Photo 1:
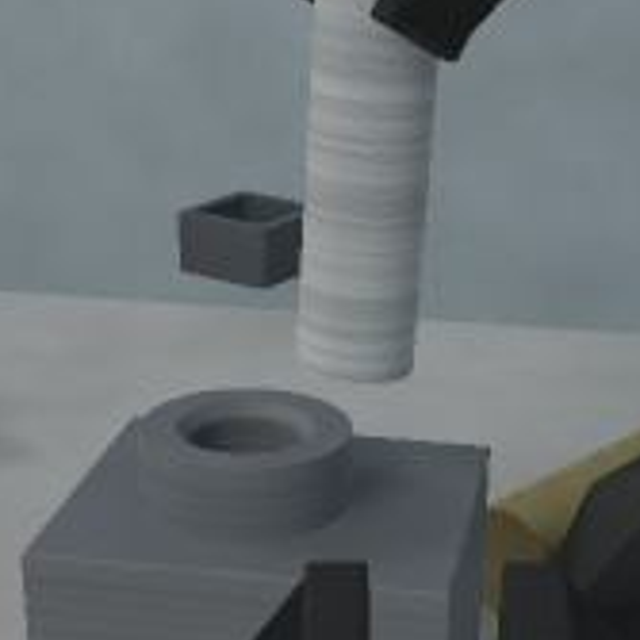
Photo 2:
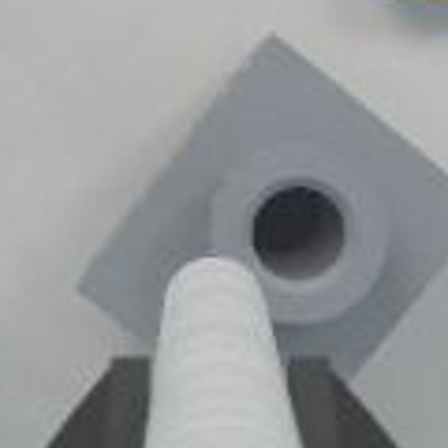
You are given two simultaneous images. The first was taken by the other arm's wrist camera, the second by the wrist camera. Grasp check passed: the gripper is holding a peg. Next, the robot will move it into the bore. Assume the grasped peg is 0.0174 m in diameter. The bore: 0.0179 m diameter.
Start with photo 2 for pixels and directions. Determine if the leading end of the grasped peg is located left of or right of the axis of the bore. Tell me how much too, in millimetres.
Left, 16 mm
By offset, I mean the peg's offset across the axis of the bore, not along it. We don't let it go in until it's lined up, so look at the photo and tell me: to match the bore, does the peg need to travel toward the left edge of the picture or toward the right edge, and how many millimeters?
Toward the right edge, 16 mm
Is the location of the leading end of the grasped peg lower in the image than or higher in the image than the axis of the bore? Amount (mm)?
Lower, 11 mm
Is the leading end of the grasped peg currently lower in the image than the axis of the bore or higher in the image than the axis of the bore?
Lower
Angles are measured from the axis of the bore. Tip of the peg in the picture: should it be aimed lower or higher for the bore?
lower
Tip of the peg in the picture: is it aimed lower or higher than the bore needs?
higher
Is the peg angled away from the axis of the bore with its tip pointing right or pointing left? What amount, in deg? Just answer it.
Right, 1 degree
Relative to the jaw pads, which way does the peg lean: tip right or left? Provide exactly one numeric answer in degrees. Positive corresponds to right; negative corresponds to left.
1
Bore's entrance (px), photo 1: [245, 426]
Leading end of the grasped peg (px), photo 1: [354, 364]
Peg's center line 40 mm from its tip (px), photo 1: [373, 91]
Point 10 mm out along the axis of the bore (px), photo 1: [245, 366]
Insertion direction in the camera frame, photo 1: [-0.02, 0.90, 0.43]
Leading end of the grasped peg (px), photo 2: [214, 305]
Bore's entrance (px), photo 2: [299, 235]
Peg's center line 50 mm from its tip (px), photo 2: [219, 399]
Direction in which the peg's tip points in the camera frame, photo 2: [0.01, -0.27, 0.96]
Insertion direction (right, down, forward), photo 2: [0.00, -0.22, 0.98]
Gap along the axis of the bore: 14 mm
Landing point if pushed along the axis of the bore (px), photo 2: [212, 291]
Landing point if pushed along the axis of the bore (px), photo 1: [352, 452]
